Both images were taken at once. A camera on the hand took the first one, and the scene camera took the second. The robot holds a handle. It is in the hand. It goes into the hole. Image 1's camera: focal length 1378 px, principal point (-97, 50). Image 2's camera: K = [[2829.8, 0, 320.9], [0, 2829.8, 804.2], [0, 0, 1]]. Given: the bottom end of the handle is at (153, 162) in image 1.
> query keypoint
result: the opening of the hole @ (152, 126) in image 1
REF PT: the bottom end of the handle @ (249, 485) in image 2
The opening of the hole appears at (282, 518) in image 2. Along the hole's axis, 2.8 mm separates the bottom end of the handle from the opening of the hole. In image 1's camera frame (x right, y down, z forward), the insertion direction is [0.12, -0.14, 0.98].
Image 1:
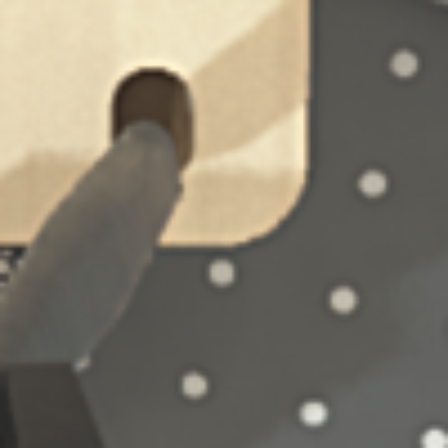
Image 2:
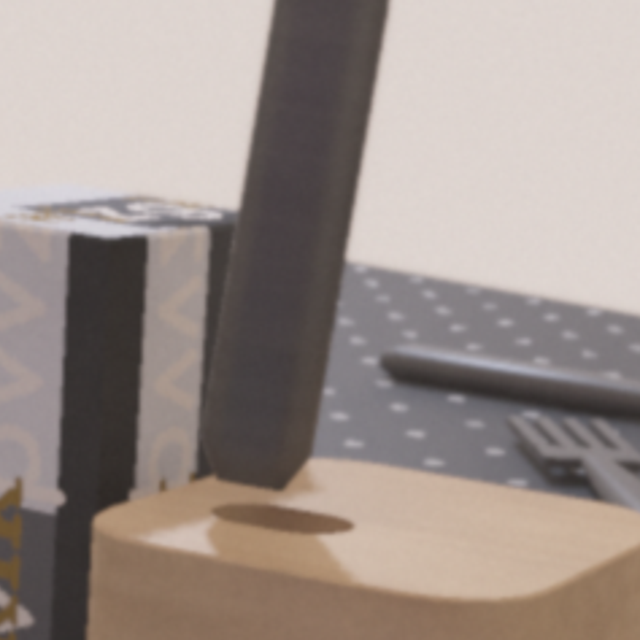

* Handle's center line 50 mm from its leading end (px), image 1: (80, 269)
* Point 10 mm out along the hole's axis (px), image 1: (157, 141)
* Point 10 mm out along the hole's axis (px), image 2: (289, 421)
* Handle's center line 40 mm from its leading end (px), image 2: (317, 89)
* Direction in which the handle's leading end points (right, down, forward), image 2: [-0.17, 0.97, 0.15]
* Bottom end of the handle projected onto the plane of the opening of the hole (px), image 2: (247, 512)
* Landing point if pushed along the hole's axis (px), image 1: (152, 157)
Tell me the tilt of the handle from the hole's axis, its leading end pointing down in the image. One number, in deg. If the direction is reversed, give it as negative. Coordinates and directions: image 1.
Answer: 0.7
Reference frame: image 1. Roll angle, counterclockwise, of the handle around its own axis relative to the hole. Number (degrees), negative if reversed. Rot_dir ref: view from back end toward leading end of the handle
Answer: 13.2
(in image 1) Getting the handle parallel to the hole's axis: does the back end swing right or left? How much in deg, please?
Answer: Right, 11.0 degrees
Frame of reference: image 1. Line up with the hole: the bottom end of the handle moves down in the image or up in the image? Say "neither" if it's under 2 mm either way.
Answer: Up
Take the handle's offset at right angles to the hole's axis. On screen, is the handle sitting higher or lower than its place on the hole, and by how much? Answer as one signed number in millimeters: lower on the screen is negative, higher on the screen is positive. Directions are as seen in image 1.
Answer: -4.0 mm
